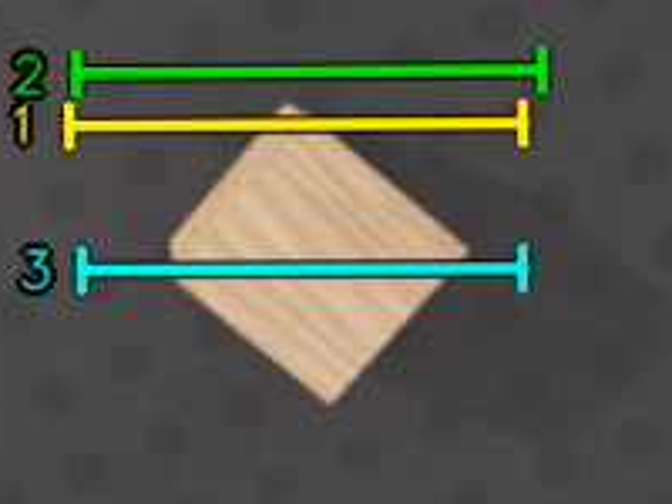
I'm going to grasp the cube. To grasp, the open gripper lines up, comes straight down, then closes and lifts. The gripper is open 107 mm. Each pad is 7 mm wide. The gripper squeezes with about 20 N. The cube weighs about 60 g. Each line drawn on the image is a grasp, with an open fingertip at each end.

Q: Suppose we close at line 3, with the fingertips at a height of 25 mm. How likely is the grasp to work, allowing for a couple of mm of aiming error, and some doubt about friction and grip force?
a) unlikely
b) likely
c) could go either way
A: b
